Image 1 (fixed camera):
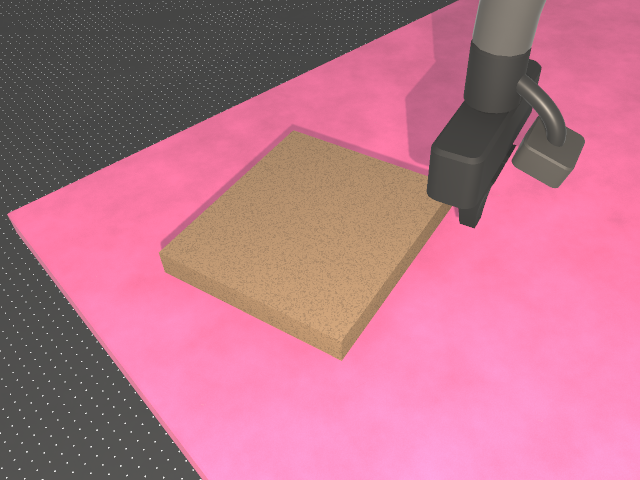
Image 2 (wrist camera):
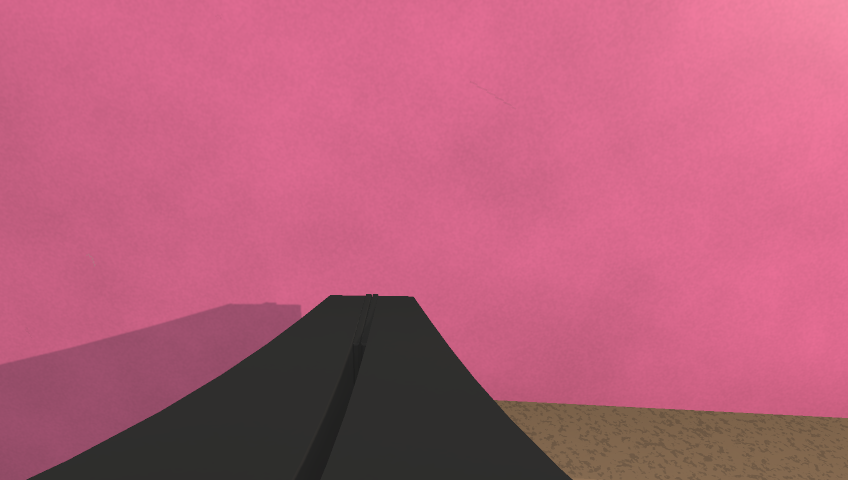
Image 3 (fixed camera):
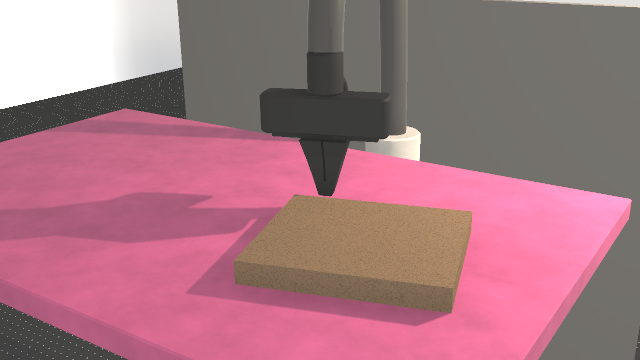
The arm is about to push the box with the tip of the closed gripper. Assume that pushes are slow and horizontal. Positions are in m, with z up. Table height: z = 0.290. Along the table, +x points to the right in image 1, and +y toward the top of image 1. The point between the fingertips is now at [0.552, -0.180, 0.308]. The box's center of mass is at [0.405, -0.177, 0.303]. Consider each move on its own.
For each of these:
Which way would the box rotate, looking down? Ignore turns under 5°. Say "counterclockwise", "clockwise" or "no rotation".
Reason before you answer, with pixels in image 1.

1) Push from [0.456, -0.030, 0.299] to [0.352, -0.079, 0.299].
Center of mass: [313, 227]
Path: [360, 138] to [265, 169]
Looking along the push, its line passes 0.111 m right of the center of mass.
Pushing on the right turns it counterclockwise.
Answer: counterclockwise

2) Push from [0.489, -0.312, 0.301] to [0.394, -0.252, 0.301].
Center of mass: [313, 227]
Path: [417, 343] to [300, 289]
Looking along the push, its line passes 0.069 m left of the center of mass.
Pushing on the left turns it clockwise.
Answer: clockwise

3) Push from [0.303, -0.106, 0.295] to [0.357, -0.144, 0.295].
Center of mass: [313, 227]
Path: [217, 189] to [266, 212]
Looking along the push, its line passes 0.001 m right of the center of mass.
That leaves almost no lever to turn it.
Answer: no rotation

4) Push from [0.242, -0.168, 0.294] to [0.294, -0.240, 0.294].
Center of mass: [313, 227]
Path: [148, 233] to [190, 287]
Looking along the push, its line passes 0.127 m right of the center of mass.
Pushing on the right turns it counterclockwise.
Answer: counterclockwise

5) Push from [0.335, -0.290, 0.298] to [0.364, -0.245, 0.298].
Center of mass: [313, 227]
Path: [229, 328] to [267, 286]
Looking along the push, its line passes 0.002 m right of the center of mass.
That leaves almost no lever to turn it.
Answer: no rotation

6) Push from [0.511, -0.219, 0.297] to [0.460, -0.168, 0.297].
Center of mass: [313, 227]
Path: [430, 261] to [370, 224]
Looking along the push, its line passes 0.045 m right of the center of mass.
Pushing on the right turns it counterclockwise.
Answer: counterclockwise

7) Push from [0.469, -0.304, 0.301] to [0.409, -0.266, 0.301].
Center of mass: [313, 227]
Path: [391, 335] to [317, 301]
Looking along the push, its line passes 0.073 m left of the center of mass.
Pushing on the left turns it clockwise.
Answer: clockwise

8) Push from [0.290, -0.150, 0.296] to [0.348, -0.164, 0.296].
Center of mass: [313, 227]
Path: [198, 218] to [255, 226]
Looking along the push, its line passes 0.002 m right of the center of mass.
That leaves almost no lever to turn it.
Answer: no rotation
